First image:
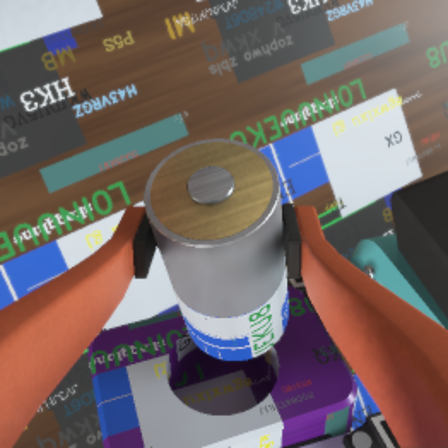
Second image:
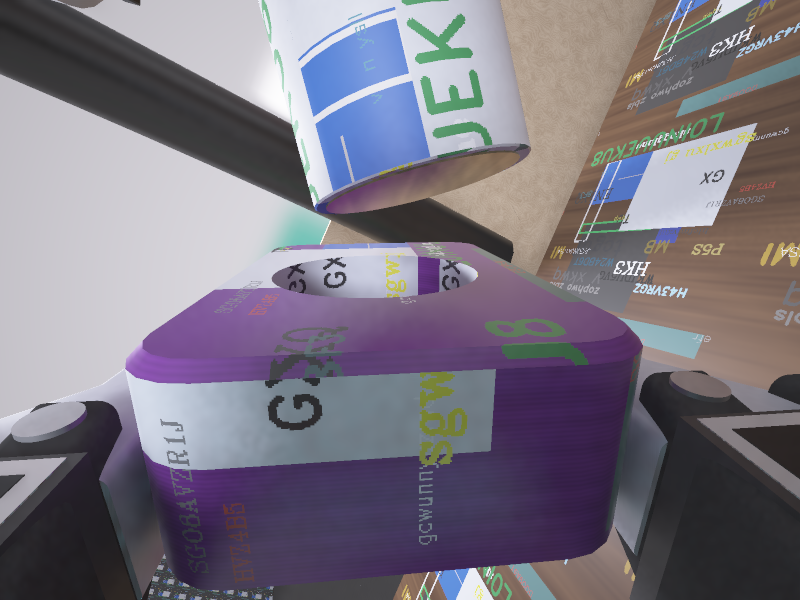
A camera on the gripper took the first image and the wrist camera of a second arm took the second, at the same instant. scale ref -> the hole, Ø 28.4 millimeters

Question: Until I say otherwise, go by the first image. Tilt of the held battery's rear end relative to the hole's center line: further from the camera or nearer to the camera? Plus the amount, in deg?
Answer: 15.5° nearer
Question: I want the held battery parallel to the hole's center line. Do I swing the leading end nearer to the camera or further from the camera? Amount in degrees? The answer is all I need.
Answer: 15.5° nearer
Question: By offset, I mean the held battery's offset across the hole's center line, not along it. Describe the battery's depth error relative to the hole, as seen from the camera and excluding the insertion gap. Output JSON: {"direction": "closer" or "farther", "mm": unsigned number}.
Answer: {"direction": "farther", "mm": 7.0}
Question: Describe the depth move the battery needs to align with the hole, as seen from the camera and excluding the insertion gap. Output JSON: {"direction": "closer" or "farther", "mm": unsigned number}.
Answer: {"direction": "closer", "mm": 7.0}
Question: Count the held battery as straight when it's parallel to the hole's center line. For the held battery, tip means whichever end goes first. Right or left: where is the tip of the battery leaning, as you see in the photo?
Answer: right
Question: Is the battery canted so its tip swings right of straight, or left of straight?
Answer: Right
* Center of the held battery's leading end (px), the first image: (237, 311)
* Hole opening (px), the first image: (222, 364)
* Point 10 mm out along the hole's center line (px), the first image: (221, 337)
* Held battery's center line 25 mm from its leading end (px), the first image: (225, 257)
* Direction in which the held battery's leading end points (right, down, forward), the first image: [0.09, 0.66, 0.74]
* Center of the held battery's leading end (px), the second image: (421, 187)
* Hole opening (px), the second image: (376, 271)
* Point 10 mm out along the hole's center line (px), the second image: (374, 198)
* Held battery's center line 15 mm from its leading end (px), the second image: (390, 59)
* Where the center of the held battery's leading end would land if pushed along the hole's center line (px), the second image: (420, 279)
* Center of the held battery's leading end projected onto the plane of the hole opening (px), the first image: (237, 341)
